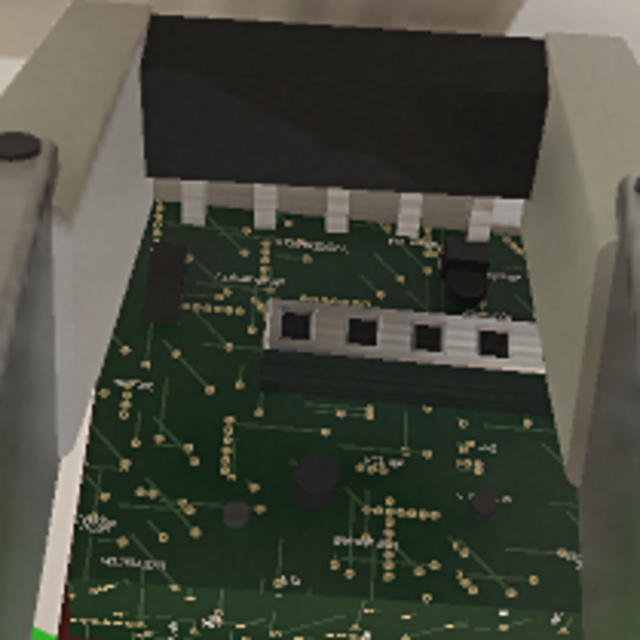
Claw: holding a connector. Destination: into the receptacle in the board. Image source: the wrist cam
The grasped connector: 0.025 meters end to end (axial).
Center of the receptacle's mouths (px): (429, 335)
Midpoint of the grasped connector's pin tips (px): (336, 224)
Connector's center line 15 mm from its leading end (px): (342, 126)
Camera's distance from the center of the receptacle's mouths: 18.6 cm
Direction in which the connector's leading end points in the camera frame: [-0.07, 0.72, 0.70]
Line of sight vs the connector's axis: 45 degrees
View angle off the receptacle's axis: 33 degrees
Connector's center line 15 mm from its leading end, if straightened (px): (352, 142)
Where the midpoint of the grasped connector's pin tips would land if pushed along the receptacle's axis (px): (322, 298)
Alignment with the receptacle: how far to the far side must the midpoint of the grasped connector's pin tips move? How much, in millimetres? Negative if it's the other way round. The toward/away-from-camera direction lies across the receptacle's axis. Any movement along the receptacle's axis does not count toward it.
-1.4
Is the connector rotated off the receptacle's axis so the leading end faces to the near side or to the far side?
Near side
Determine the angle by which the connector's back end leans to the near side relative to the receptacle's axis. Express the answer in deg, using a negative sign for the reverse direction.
-8
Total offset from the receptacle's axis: 13.7 mm
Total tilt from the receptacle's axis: 10 degrees
